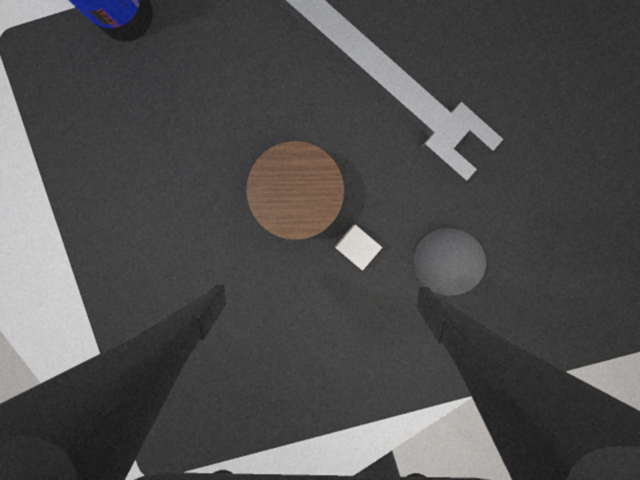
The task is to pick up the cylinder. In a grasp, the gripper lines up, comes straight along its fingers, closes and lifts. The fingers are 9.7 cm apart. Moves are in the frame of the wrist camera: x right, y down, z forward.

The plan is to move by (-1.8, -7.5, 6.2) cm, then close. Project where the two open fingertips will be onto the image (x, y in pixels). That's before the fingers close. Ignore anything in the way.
(231, 175) and (363, 176)

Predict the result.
It's held firmly, and lifts cleanly.
